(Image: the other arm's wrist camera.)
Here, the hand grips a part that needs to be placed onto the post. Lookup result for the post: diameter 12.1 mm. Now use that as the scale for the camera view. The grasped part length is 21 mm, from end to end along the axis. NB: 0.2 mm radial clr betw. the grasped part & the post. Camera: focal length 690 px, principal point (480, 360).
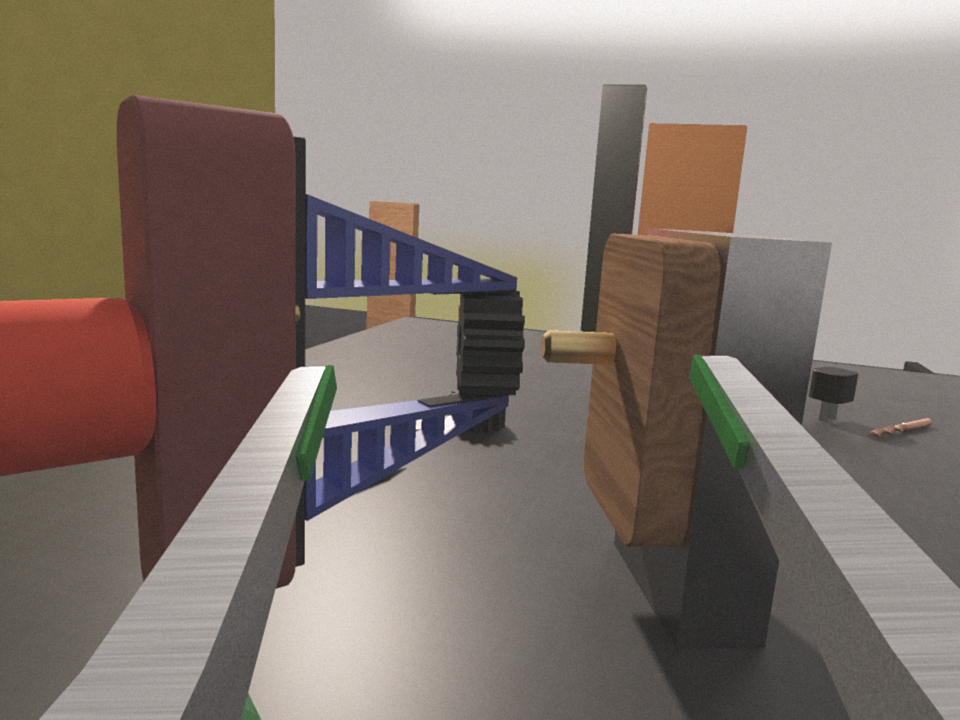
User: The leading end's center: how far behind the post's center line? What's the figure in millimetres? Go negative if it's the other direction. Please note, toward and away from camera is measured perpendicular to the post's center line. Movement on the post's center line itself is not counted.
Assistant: 2.9
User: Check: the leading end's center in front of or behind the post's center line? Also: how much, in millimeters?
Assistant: Behind, 2.9 mm
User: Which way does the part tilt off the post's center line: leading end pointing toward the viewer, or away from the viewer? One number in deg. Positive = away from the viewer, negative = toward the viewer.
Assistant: 0
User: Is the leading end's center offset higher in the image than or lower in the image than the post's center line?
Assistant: Higher
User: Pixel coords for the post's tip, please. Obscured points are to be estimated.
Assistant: (543, 346)
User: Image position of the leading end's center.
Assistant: (516, 343)
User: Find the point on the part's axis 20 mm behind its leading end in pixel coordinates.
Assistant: (463, 341)
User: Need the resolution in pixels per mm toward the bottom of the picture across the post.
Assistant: 2.7
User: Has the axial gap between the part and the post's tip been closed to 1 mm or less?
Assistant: No
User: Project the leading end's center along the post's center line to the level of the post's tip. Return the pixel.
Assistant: (541, 344)
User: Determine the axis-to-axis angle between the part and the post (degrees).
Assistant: 0°
